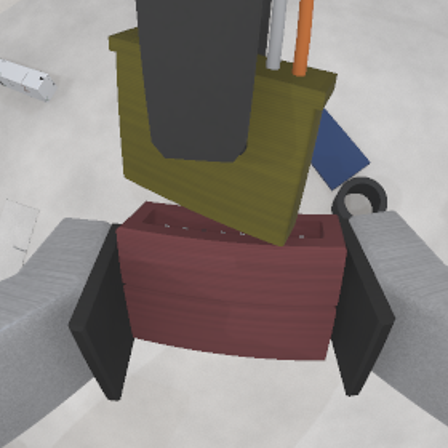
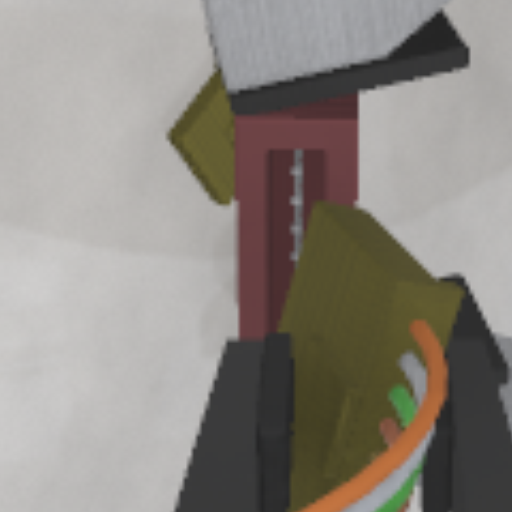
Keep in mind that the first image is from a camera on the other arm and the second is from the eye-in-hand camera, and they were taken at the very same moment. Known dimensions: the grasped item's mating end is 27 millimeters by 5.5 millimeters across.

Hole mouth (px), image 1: (232, 225)
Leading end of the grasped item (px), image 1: (204, 202)
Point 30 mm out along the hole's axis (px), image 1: (235, 22)
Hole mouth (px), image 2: (296, 277)
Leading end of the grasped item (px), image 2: (302, 334)
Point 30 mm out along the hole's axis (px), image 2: (284, 456)
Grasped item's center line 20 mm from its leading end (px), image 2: (369, 424)
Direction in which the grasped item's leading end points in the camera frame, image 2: [-0.31, -0.38, 0.87]
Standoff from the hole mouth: 4 mm
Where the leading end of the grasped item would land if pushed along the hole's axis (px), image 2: (304, 314)
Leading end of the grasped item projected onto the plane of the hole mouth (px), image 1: (204, 224)

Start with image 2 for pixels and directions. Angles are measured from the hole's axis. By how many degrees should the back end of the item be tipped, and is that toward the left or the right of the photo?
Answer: 17.8°, toward the left.

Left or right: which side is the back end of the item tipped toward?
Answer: Right

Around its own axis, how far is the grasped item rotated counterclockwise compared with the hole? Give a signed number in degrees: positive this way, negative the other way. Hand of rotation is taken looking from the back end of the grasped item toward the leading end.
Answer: -16.9

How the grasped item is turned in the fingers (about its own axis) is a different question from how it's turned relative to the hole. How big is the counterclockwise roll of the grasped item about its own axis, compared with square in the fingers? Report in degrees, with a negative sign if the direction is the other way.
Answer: -16.8

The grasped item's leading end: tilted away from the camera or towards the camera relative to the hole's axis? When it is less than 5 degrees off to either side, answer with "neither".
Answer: Away

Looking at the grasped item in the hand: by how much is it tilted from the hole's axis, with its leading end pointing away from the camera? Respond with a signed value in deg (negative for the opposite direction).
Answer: 8.2

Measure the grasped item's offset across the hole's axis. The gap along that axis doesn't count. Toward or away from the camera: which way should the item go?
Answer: Toward the camera

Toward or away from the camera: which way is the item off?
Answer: Away from the camera

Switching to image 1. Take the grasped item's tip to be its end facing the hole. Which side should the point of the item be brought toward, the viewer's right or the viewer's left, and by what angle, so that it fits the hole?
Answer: The viewer's right, 3.4°
